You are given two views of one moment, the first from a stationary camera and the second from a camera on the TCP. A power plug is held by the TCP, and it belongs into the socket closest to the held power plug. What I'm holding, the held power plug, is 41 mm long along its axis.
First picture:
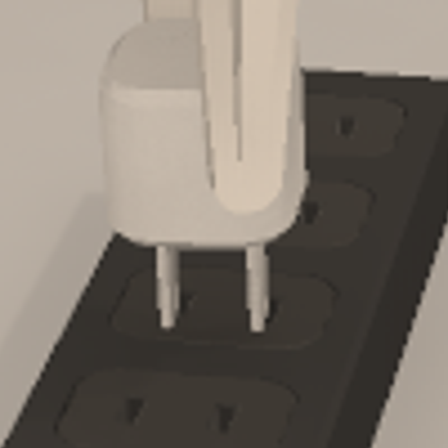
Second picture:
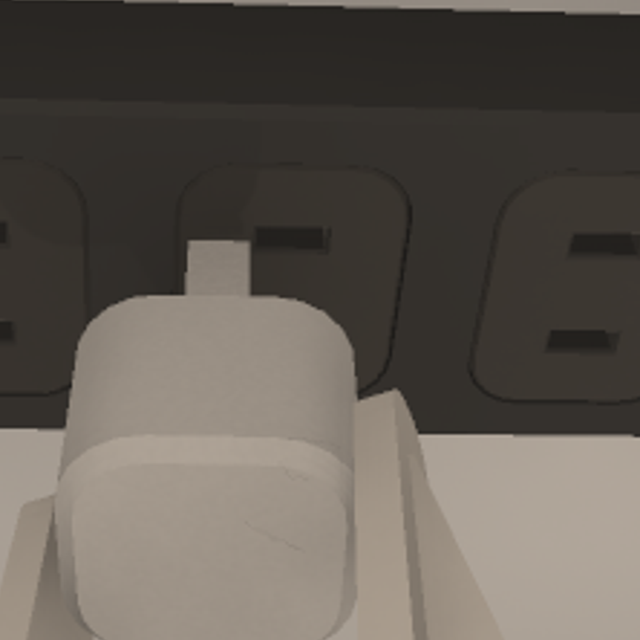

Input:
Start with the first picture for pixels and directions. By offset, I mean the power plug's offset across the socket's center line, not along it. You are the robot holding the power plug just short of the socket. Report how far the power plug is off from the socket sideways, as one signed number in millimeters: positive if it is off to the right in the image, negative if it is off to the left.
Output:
-1.3 mm
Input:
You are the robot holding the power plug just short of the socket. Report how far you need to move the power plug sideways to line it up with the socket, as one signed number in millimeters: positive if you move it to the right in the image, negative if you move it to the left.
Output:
+1.3 mm
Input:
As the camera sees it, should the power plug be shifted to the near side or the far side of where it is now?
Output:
the far side
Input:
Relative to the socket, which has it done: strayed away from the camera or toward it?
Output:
toward
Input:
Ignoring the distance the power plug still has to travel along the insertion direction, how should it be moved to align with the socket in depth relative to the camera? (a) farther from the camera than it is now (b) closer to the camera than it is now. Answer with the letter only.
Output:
a
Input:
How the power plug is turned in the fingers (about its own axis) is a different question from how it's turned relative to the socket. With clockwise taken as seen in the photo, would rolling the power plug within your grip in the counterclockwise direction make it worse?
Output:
No
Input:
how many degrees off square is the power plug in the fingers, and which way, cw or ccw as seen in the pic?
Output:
24° cw
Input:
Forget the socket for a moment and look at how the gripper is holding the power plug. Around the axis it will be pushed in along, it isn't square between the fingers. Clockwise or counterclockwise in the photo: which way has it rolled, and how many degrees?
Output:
clockwise, 24 degrees
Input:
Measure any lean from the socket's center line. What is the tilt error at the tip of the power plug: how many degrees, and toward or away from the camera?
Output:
2° away from the camera
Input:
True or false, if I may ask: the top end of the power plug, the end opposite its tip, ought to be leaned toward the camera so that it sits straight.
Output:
False
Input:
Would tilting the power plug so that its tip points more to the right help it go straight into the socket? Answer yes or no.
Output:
no
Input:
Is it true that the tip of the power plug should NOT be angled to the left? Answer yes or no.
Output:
no
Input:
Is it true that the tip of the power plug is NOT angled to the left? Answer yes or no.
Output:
yes
